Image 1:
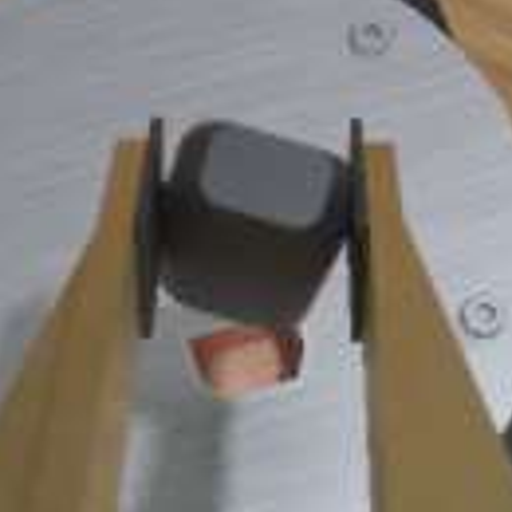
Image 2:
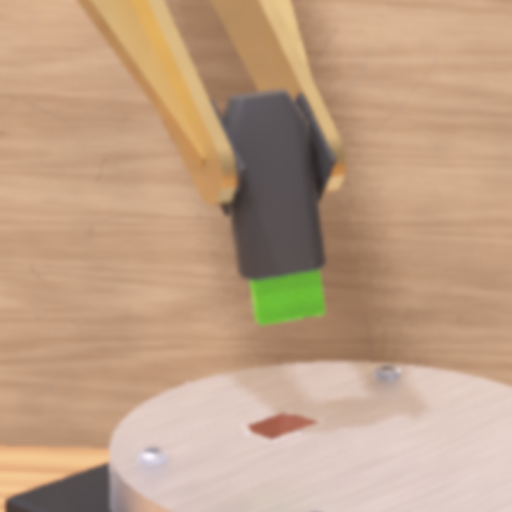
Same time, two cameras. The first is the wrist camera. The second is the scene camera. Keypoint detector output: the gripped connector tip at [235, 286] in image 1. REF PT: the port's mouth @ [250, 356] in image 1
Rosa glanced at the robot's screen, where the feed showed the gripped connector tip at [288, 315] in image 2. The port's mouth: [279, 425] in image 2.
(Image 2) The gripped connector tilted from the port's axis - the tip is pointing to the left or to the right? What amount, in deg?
8 deg right
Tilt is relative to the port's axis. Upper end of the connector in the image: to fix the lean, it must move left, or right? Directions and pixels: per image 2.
right
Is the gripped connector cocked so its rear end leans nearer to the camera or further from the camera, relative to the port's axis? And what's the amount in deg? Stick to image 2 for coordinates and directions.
5 deg further
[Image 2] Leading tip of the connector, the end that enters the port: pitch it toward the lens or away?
Away
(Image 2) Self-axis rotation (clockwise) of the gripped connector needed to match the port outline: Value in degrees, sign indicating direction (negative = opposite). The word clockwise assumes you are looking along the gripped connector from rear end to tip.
-34
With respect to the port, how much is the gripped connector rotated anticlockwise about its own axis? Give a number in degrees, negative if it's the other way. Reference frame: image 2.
-34
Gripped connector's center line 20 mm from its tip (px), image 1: [247, 242]
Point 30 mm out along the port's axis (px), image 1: [246, 265]
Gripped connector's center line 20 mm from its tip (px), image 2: [274, 215]
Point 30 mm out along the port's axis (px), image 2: [281, 280]
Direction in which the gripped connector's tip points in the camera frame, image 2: [0.11, 0.97, 0.23]
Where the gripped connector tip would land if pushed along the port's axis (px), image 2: [287, 424]
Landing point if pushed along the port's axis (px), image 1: [239, 352]
